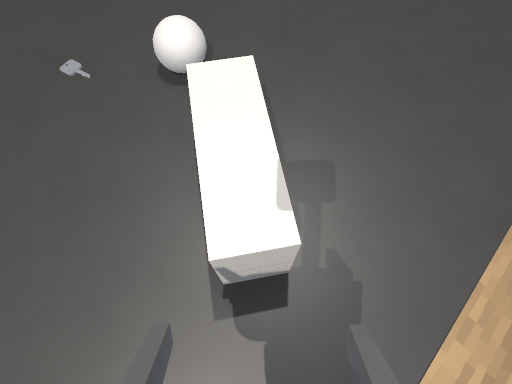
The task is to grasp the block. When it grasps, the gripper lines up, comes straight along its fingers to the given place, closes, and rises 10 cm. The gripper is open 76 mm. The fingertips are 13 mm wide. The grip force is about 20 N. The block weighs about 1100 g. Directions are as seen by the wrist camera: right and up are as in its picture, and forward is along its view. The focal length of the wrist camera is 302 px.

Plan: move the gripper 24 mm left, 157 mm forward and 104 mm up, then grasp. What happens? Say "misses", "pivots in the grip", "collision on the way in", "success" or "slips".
collision on the way in

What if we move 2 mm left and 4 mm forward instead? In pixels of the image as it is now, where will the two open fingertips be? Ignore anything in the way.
(169, 328) and (339, 329)

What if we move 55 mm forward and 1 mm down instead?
(196, 292) and (319, 292)

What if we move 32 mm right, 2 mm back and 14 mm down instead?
(243, 369) and (422, 370)

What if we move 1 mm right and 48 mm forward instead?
(195, 295) and (324, 296)

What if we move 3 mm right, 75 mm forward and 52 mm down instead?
(206, 357) and (317, 358)

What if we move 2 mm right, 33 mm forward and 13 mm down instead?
(192, 328) and (332, 328)

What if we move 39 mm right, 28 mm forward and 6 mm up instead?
(259, 297) and (403, 298)
